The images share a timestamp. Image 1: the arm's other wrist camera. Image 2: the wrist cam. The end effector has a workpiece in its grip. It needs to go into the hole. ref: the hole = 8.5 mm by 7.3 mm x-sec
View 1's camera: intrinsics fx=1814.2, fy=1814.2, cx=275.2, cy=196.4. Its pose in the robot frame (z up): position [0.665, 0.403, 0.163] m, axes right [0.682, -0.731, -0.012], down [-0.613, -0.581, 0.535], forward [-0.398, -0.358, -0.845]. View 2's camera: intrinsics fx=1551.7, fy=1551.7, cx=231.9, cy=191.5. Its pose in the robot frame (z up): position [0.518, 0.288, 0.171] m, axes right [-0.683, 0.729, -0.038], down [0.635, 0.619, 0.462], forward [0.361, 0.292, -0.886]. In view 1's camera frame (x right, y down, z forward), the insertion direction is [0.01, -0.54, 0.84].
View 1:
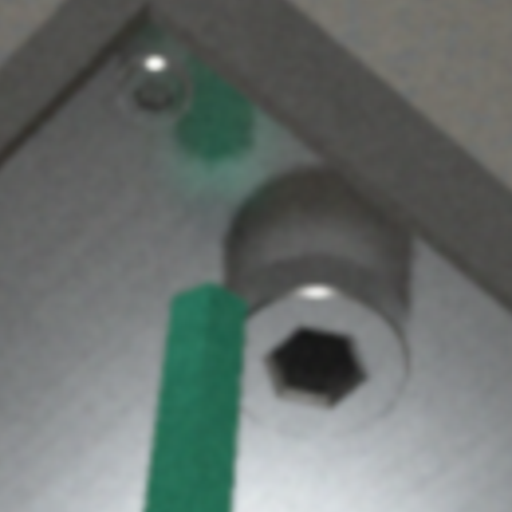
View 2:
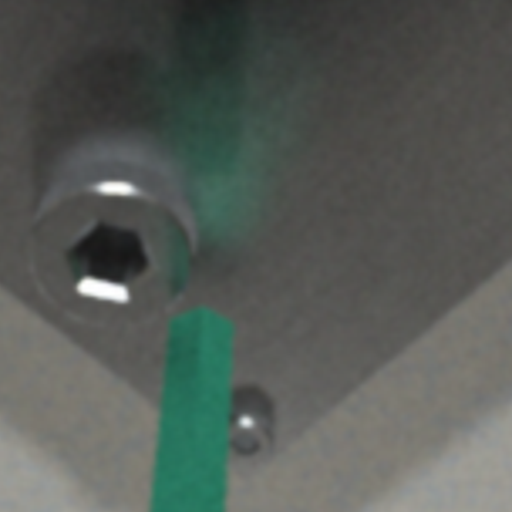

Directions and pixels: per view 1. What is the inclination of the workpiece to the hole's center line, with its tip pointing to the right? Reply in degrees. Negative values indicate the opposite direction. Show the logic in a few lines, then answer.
Tip at (209, 314)
20 mm back along its center line: (194, 453)
If it were straight, that would be at (198, 461)
The difference has a component of 3.6 px to the left
At about 12.48 px/mm, that's 3.6 / 12.48 = 0.3 mm
Its tail end leans asin(0.3 / 20) = 1° that way, so its tip points to the right
Final answer: 1
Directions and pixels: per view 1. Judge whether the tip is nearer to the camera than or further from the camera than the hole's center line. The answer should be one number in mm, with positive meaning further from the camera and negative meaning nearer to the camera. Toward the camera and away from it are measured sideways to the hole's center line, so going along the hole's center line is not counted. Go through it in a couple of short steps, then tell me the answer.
View 1: tip at (209, 314), hole at (315, 368)
View 2: tip at (201, 333), hole at (110, 259)
Let g be the gap along the axis, d the offset away from view 1's camera, and s the offset to the right in view 1
s ≈ -9.8 mm
In view 1 it looks -4.9 mm out along the axis: 0.61 g + 0.79 d + 0.04 s = -4.9
In view 2 it looks 5.7 mm out along the axis: 0.51 g - 0.84 d + 0.16 s = 5.7
Solving: g = 2.1 mm, d = -7.4 mm
Final answer: -7.4
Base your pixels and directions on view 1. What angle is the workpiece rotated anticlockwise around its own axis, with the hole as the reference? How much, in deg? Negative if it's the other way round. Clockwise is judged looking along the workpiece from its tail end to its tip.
-20
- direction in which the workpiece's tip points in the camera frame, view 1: [0.03, -0.50, 0.87]
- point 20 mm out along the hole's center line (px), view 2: (87, 366)
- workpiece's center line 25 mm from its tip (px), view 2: (189, 489)
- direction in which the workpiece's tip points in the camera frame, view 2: [0.03, -0.50, 0.87]
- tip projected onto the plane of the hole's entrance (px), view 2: (202, 322)
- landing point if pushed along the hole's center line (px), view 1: (210, 300)
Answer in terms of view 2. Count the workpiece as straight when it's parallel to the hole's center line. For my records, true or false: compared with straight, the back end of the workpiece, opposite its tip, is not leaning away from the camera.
False
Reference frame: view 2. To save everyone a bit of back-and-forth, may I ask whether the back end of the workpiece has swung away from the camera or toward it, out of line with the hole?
Away
